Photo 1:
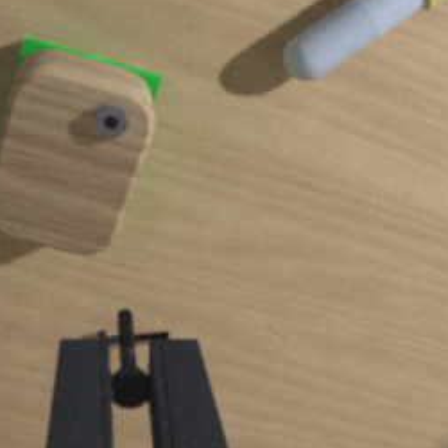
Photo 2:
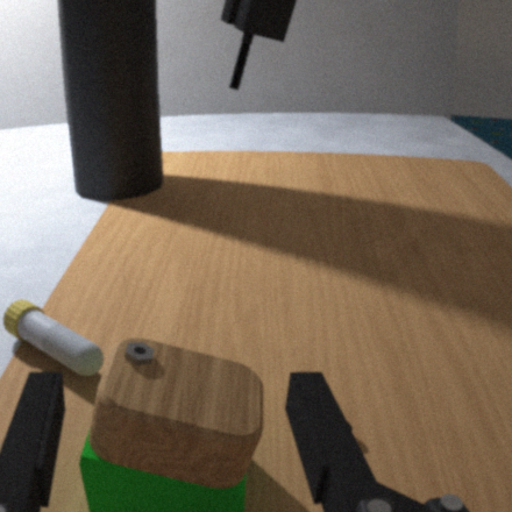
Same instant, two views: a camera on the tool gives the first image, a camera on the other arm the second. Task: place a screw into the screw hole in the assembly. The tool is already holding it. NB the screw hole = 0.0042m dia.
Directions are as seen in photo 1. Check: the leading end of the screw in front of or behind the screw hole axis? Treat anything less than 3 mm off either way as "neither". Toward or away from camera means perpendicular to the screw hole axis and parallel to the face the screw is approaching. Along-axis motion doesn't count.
behind

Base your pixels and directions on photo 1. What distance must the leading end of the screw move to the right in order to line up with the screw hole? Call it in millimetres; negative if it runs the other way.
-0.1
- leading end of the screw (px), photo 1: (124, 314)
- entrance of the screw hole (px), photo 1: (110, 122)
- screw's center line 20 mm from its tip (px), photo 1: (129, 375)
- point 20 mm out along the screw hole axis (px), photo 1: (112, 147)
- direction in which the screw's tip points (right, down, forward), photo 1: [-0.04, -0.49, 0.87]
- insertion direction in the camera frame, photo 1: [-0.04, -0.49, 0.87]
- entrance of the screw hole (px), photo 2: (140, 350)
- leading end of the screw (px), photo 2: (233, 88)
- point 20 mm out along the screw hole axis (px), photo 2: (152, 299)
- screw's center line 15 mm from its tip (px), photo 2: (248, 36)
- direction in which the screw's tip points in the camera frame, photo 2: [-0.22, 0.80, 0.55]
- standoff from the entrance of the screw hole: 89.1 mm
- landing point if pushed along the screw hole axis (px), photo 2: (163, 351)
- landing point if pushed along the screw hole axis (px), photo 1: (113, 149)
